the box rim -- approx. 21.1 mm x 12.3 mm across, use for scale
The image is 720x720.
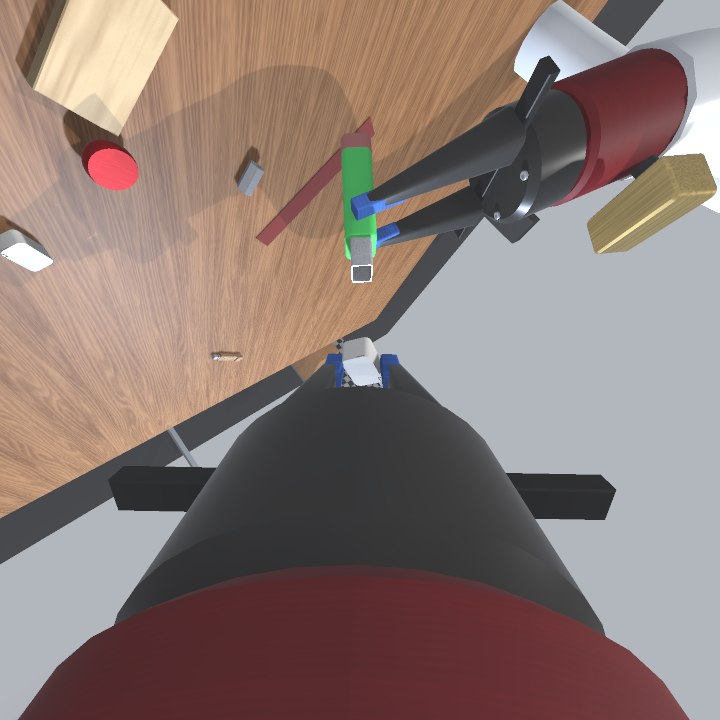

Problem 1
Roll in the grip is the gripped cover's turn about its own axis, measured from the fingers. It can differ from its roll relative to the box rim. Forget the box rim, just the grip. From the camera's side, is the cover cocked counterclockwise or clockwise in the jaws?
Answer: counterclockwise
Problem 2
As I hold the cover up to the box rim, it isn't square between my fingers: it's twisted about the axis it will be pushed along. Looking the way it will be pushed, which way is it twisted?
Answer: Counterclockwise
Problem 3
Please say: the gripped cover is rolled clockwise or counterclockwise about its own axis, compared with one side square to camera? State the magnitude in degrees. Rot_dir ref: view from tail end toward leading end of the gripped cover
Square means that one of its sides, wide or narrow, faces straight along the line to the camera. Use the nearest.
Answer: 21° counterclockwise
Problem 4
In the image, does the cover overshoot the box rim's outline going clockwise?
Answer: No.
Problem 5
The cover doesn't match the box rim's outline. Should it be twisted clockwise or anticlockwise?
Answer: clockwise
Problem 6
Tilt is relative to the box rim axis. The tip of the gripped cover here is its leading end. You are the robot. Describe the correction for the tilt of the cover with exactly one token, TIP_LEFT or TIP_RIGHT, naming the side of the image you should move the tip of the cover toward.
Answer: TIP_LEFT
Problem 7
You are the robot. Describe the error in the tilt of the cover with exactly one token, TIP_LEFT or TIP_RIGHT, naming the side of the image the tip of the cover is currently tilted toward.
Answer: TIP_RIGHT
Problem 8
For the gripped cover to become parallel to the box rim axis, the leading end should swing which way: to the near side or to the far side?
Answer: Near side
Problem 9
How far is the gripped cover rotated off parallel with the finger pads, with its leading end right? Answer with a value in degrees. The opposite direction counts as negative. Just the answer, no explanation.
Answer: 0
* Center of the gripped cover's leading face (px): x=362, y=352
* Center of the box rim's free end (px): x=361, y=274
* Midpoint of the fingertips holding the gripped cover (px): x=362, y=361
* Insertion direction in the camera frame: [-0.05, -0.98, 0.20]
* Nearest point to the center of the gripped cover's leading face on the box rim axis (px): x=366, y=353
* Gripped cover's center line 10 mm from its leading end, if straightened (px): x=363, y=370
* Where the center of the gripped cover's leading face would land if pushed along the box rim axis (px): x=358, y=273
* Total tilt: 27°
